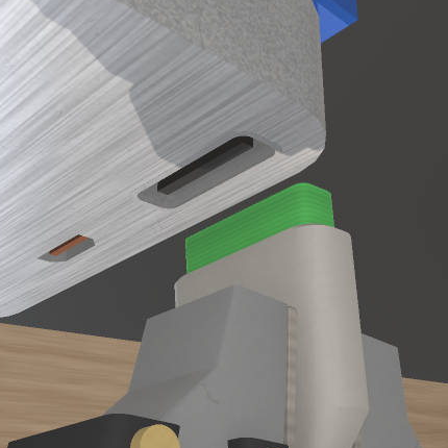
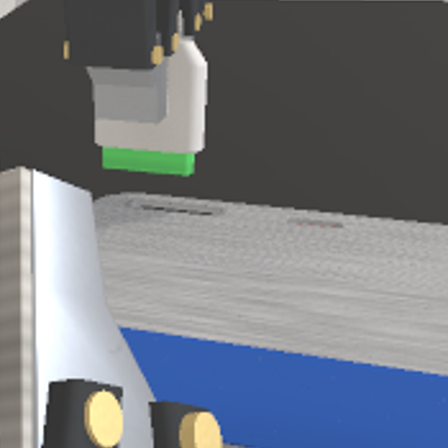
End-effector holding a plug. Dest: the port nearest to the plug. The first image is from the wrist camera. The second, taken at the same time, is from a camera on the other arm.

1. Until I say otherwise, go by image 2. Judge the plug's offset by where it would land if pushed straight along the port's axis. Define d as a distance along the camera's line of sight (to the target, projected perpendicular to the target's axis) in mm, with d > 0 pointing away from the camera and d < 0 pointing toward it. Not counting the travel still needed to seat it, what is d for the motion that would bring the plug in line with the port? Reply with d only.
-4.2
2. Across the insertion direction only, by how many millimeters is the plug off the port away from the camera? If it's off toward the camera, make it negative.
+4.2 mm
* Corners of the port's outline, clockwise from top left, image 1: (132, 196), (242, 132), (281, 151), (170, 210)
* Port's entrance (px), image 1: (203, 175)
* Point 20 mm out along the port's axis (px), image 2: (177, 136)
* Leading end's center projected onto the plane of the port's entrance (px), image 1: (252, 158)
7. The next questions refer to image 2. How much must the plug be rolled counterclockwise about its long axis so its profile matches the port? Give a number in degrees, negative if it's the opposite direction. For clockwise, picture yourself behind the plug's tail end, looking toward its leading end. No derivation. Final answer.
0
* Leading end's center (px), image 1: (254, 217)
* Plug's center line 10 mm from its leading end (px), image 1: (259, 284)
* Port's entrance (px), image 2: (175, 207)
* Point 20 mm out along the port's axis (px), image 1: (204, 300)
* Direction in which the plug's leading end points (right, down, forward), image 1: [-0.09, -0.96, 0.25]
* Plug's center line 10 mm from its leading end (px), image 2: (148, 134)
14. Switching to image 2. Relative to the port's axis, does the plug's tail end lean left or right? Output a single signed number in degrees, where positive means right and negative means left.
1
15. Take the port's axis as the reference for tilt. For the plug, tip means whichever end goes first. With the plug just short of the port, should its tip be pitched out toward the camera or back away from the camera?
Back away from the camera
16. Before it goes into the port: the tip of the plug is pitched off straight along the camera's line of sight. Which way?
Toward the lens
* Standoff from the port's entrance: 9.4 mm
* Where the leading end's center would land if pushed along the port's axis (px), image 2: (146, 202)
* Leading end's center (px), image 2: (147, 169)
